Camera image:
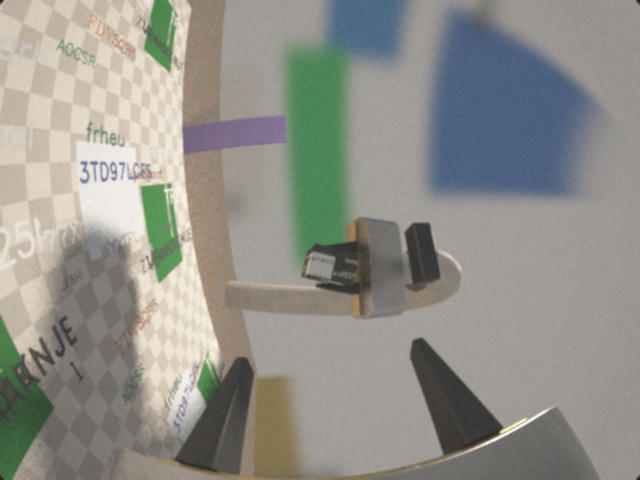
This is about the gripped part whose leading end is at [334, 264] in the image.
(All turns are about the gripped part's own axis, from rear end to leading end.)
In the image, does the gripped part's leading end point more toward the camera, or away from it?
Toward
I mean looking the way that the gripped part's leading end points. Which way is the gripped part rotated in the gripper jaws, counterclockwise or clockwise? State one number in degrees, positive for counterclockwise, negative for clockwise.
+14.3
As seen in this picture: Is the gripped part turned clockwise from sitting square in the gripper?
Yes
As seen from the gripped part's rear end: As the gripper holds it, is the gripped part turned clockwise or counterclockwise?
Counterclockwise
